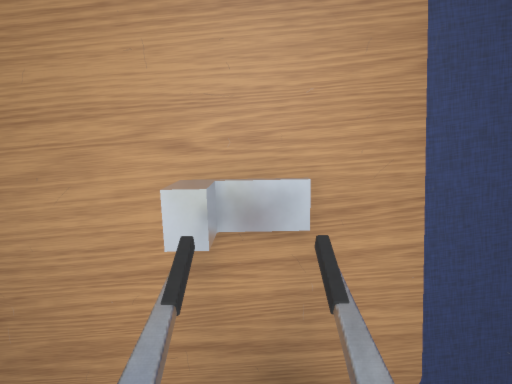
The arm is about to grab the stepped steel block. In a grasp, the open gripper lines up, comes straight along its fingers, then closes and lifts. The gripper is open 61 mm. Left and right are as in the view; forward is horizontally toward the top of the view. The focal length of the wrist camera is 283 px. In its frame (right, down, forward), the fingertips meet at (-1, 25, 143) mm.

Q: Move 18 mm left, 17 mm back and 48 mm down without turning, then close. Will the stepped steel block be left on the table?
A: Yes

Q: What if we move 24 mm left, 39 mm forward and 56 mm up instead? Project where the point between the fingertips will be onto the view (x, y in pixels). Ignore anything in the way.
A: (170, 178)

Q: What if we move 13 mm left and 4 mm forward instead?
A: (229, 234)

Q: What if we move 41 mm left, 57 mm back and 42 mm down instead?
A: (195, 300)
